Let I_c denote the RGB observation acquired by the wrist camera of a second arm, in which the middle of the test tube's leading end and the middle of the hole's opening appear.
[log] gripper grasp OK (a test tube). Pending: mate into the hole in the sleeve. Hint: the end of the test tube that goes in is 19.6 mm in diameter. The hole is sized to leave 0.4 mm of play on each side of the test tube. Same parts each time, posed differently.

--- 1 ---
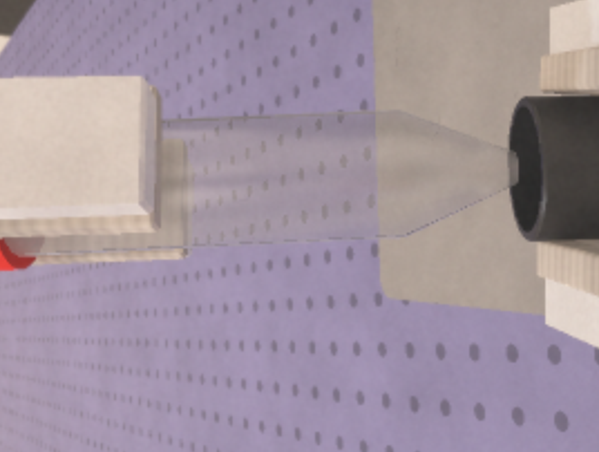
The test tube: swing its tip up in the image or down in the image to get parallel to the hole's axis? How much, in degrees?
down, 1°
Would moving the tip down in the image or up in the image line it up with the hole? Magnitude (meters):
0.000 m
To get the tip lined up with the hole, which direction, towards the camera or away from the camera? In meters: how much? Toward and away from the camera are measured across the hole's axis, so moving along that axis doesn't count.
away, 0.006 m
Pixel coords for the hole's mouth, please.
[524, 169]
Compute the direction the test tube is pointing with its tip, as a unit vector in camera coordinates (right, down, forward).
[1.00, -0.04, 0.05]

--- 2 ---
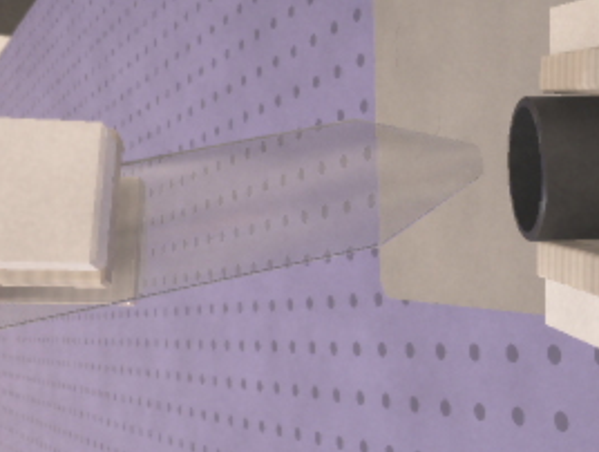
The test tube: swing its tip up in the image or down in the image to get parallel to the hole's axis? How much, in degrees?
down, 10°
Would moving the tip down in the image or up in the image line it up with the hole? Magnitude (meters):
down, 0.002 m
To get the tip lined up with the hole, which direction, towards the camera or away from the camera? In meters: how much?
away, 0.007 m
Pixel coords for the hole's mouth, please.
[524, 169]
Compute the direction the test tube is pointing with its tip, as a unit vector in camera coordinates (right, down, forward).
[0.96, -0.19, 0.19]

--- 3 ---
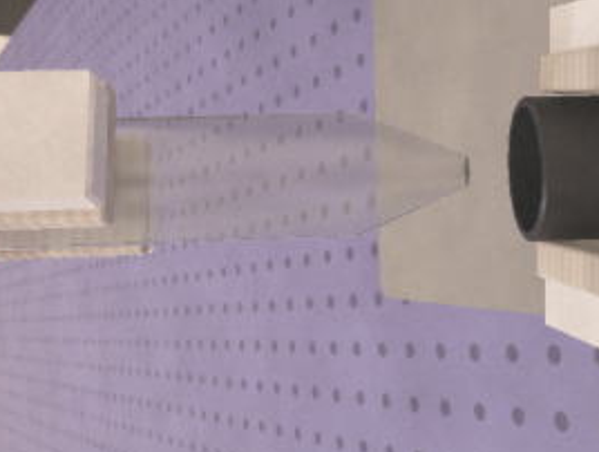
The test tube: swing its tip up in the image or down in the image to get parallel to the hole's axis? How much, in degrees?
0°
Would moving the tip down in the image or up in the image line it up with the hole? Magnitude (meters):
0.000 m
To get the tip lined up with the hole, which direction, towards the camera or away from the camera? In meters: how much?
0.000 m
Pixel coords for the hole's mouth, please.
[524, 169]
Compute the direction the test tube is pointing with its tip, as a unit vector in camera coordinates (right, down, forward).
[0.99, -0.03, 0.12]

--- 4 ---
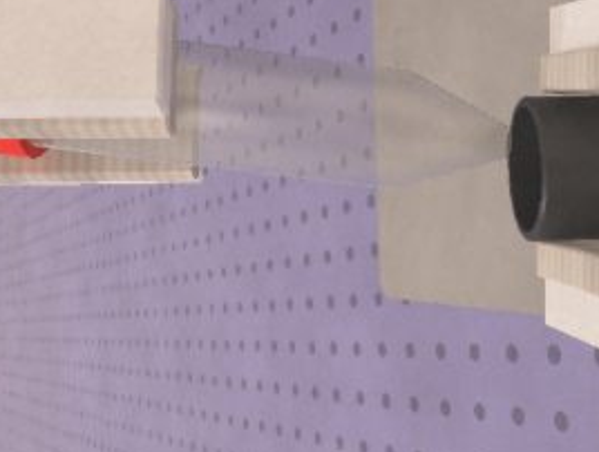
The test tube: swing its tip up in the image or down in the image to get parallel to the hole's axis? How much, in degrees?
up, 9°
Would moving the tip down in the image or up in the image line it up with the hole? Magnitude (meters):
down, 0.004 m
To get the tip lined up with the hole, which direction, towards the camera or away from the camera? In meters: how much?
towards, 0.002 m
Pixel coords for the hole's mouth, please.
[524, 169]
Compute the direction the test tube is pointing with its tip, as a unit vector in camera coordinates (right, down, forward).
[0.99, 0.12, 0.06]

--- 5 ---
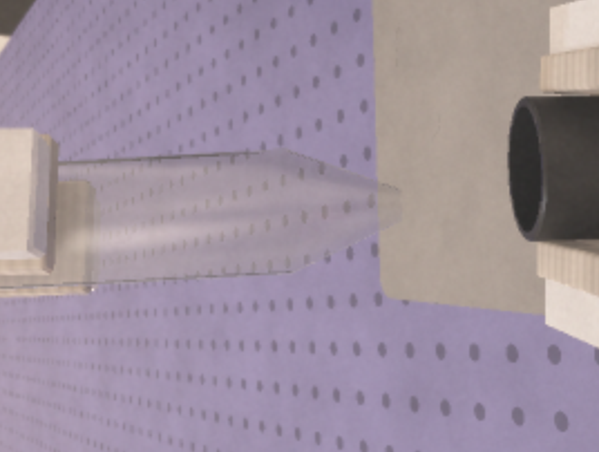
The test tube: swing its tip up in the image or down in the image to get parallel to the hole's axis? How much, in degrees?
down, 1°
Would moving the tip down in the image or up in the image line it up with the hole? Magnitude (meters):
up, 0.005 m
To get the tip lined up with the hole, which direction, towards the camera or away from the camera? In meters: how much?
away, 0.002 m
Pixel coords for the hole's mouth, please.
[524, 169]
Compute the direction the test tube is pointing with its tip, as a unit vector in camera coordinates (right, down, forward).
[1.00, -0.06, -0.02]

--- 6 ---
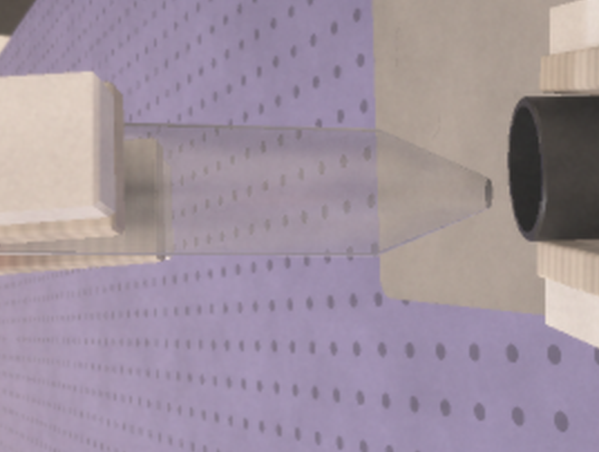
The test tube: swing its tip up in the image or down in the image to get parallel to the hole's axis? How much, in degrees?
up, 3°
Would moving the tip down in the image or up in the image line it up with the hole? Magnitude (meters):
up, 0.004 m
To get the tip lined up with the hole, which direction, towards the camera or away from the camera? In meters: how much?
away, 0.003 m
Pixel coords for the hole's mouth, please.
[524, 169]
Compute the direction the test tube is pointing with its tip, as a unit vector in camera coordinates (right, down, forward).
[0.99, 0.02, 0.14]

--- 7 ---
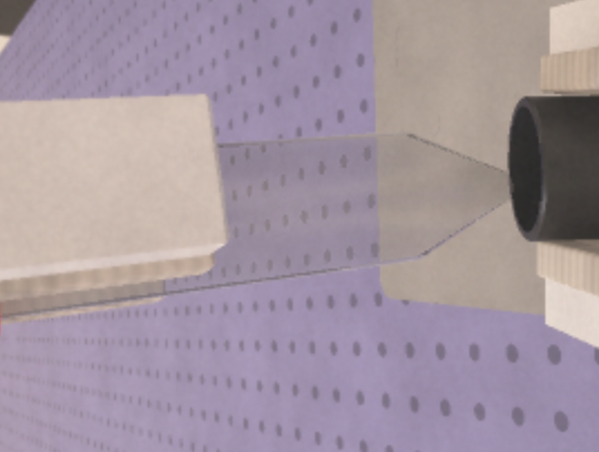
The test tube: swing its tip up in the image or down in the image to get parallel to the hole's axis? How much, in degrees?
down, 3°
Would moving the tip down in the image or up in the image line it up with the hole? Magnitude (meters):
up, 0.003 m
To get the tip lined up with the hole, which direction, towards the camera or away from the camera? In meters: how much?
away, 0.001 m
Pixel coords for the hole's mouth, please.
[524, 169]
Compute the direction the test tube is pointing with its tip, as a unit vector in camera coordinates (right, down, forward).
[0.89, -0.06, 0.46]

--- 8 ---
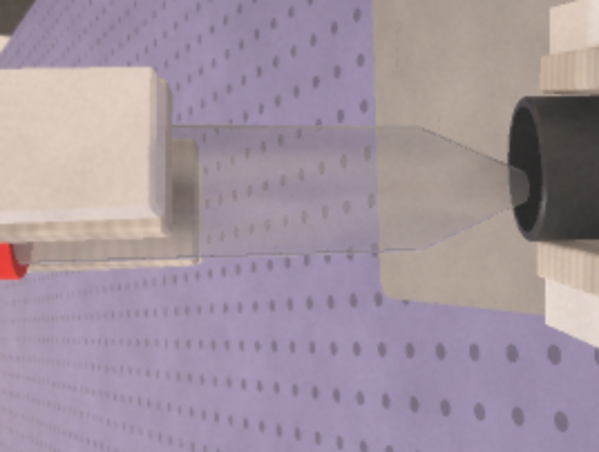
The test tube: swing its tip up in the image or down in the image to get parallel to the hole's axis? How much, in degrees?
up, 1°
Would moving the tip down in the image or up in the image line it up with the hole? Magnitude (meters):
up, 0.003 m
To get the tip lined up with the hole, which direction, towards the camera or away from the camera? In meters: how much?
away, 0.001 m
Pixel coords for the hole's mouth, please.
[524, 169]
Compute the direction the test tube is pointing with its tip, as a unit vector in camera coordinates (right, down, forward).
[0.97, 0.00, 0.24]
